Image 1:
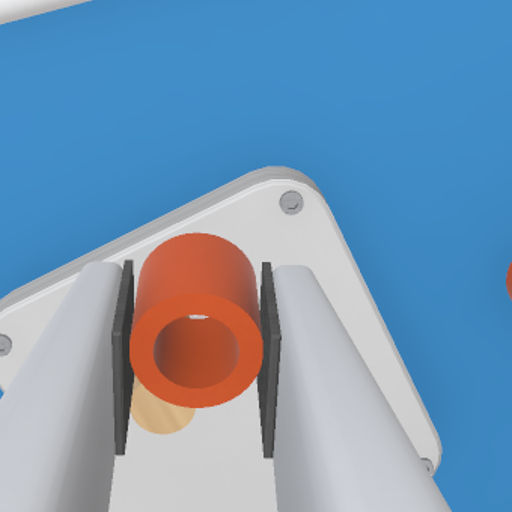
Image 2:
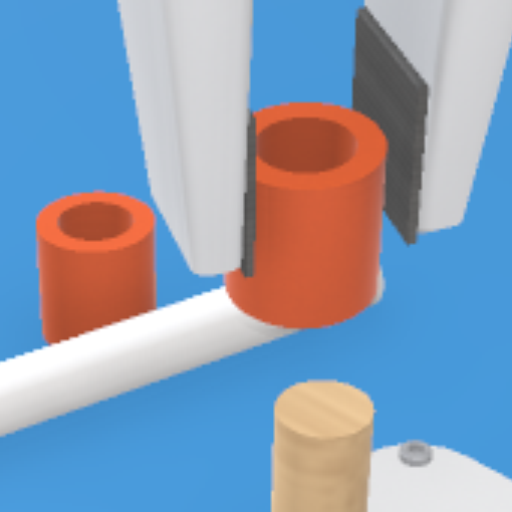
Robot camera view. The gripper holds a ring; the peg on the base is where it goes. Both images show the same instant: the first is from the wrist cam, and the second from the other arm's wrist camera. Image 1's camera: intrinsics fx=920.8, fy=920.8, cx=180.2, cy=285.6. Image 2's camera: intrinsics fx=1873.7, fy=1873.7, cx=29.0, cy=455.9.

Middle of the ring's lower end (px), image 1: (197, 285)
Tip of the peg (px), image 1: (162, 406)
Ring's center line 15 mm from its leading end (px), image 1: (196, 338)
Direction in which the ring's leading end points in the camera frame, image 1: [0.02, -0.46, 0.89]
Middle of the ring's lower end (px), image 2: (301, 283)
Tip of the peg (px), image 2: (324, 408)
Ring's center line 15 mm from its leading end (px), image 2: (304, 172)
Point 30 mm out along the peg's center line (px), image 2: (337, 152)
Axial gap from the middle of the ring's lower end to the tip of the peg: 2 mm
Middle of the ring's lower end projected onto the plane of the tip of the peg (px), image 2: (300, 297)
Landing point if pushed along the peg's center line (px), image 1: (196, 281)
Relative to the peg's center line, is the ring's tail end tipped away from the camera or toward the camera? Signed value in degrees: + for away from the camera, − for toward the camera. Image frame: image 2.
-5
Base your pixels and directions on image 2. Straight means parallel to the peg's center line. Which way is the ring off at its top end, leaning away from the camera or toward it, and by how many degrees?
Toward the camera, 5°
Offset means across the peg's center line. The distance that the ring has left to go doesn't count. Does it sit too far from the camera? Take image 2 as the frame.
Yes.
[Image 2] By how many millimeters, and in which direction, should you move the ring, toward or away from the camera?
22 mm toward the camera
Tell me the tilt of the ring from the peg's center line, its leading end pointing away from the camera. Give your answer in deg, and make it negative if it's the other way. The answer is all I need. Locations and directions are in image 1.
-4
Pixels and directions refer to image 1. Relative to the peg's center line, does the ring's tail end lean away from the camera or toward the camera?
Away
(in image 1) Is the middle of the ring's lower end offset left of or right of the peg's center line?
Right
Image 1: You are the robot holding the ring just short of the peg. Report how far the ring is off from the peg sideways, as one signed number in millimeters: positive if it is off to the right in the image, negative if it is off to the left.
+6 mm
